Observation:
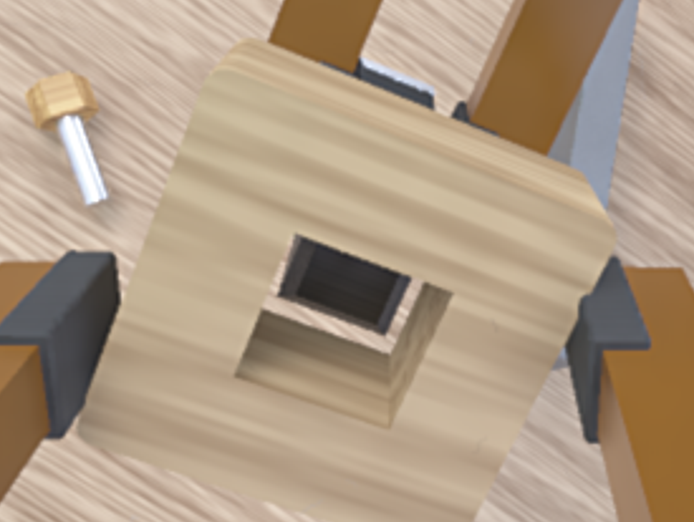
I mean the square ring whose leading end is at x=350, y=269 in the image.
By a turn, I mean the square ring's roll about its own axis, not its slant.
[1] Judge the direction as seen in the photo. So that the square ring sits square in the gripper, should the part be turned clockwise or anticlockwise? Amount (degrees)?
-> 23 degrees anticlockwise
